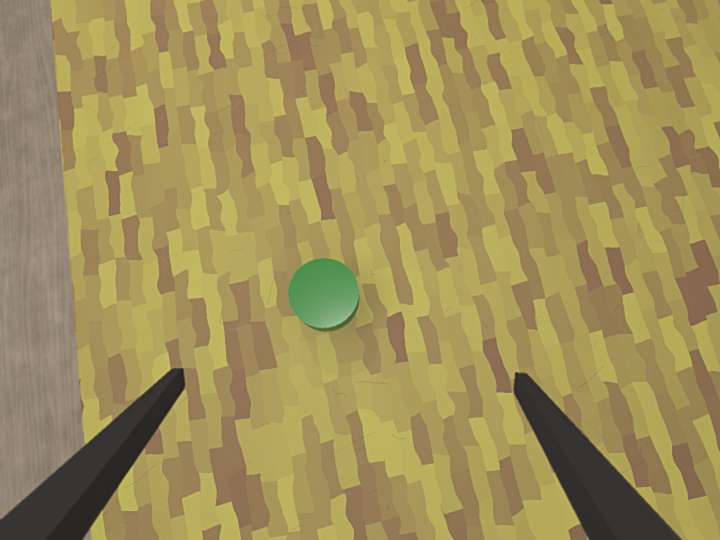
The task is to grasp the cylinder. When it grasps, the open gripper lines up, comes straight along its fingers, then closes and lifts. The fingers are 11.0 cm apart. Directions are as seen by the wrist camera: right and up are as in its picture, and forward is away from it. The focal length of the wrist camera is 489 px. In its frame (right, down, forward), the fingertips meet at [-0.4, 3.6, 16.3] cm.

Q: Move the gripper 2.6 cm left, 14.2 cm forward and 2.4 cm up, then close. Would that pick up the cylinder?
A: Yes.

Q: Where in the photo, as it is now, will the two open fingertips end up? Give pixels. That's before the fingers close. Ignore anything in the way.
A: [225, 289] and [400, 291]

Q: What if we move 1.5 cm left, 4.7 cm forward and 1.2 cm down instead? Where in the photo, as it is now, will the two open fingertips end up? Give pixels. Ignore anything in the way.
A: [190, 379] and [444, 383]

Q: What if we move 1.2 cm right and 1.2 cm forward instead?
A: [230, 369] and [536, 373]
